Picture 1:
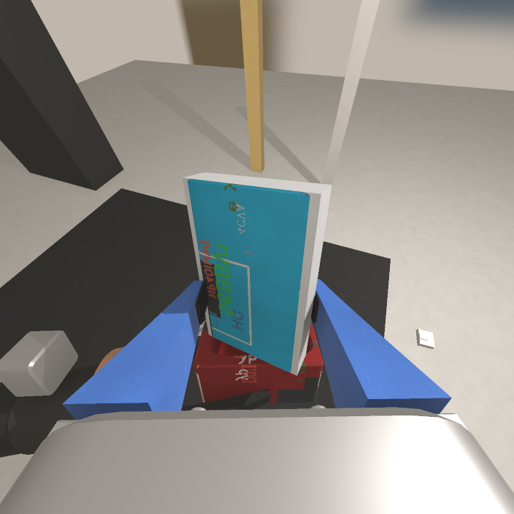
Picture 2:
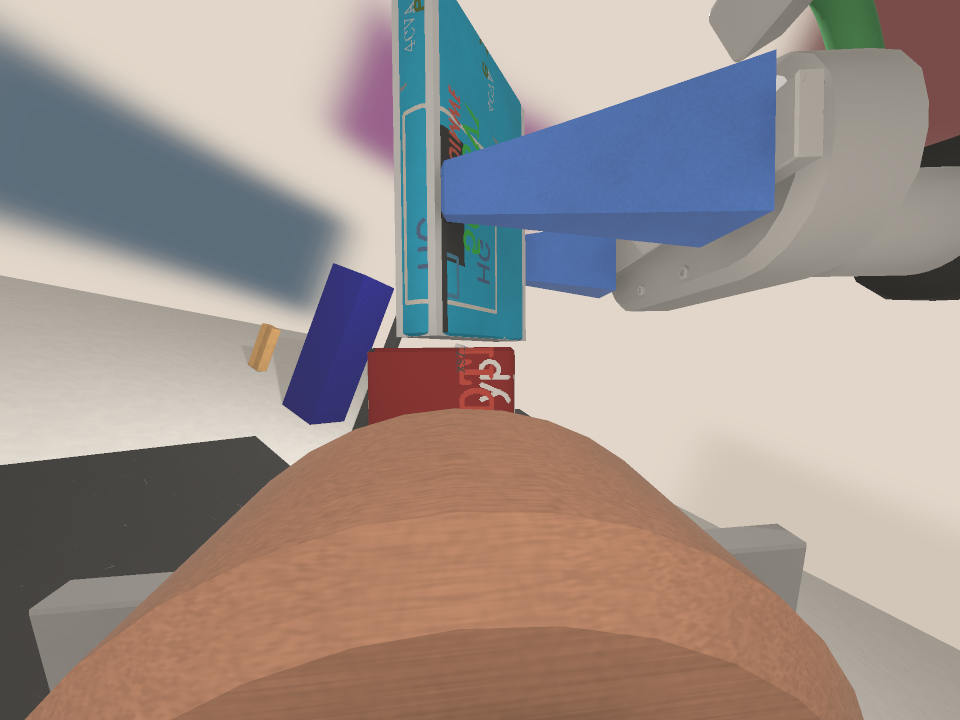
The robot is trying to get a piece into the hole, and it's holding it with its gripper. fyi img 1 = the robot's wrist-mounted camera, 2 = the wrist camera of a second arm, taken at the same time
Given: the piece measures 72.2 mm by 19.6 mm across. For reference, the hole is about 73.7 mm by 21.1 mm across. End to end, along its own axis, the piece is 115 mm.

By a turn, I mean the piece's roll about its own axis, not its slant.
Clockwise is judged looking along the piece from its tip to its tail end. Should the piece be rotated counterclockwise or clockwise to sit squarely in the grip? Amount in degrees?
29° clockwise
